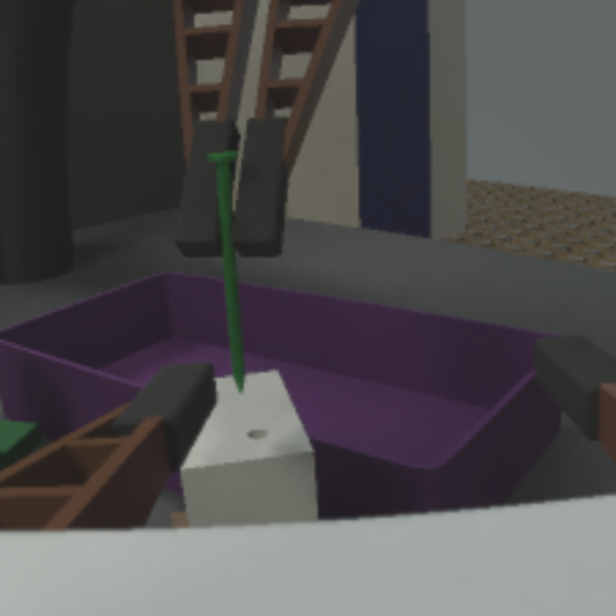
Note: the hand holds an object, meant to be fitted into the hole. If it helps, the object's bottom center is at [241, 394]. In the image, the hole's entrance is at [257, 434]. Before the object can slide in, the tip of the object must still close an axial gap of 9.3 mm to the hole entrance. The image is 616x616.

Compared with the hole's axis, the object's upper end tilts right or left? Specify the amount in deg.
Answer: 0°

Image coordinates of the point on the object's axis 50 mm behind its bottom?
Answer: [223, 169]

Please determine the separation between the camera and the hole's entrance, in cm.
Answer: 17.1 cm

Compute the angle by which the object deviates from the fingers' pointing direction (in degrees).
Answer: 39°

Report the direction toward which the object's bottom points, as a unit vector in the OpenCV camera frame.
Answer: [0.02, 0.93, 0.37]

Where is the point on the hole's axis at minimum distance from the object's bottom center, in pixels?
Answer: [253, 396]

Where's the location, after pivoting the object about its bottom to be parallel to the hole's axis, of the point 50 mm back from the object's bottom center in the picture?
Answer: [223, 169]

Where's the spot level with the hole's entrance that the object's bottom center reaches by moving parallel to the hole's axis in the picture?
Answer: [244, 431]
